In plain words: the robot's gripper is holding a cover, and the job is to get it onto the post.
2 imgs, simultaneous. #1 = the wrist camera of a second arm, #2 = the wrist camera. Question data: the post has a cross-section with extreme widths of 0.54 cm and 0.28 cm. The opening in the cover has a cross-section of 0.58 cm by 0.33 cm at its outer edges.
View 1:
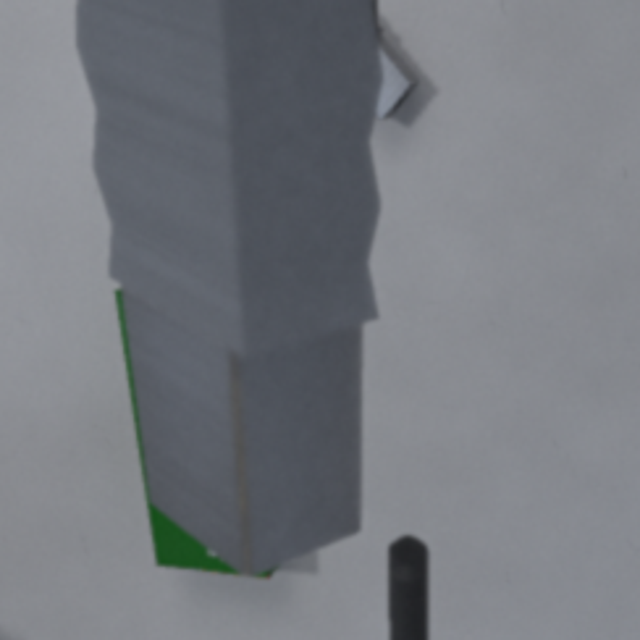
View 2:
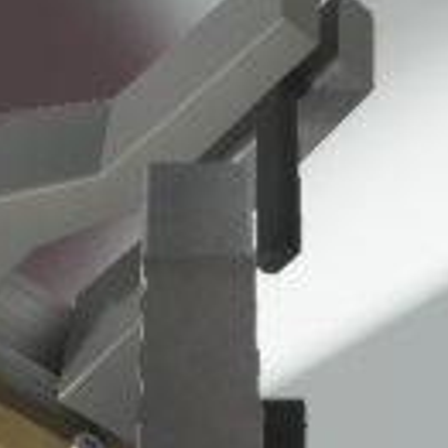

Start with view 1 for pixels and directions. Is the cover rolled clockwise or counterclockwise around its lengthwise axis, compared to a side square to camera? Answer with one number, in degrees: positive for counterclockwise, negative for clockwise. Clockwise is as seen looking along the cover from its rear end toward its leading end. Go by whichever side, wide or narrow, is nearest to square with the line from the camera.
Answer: 33
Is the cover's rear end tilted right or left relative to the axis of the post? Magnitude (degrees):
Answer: 3° right
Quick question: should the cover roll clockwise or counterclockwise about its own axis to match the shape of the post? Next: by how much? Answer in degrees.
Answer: 40° clockwise
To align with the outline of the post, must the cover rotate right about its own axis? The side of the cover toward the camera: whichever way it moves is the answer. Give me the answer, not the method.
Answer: No
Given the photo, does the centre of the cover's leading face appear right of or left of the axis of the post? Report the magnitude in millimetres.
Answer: 10.3 mm left
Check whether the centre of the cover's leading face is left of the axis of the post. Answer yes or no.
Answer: Yes
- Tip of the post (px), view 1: (408, 550)
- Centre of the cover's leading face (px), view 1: (254, 517)
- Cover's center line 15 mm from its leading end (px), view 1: (240, 293)
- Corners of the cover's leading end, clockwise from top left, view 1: (146, 502), (261, 462), (365, 533), (246, 582)
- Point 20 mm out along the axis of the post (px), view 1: (404, 248)
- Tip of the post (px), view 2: (279, 260)
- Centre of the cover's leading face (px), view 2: (198, 215)
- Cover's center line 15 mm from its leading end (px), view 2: (199, 323)
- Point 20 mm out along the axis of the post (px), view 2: (283, 400)
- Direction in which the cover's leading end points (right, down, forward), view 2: [-0.02, -0.71, 0.71]
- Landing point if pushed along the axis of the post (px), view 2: (198, 199)
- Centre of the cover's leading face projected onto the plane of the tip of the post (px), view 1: (258, 549)
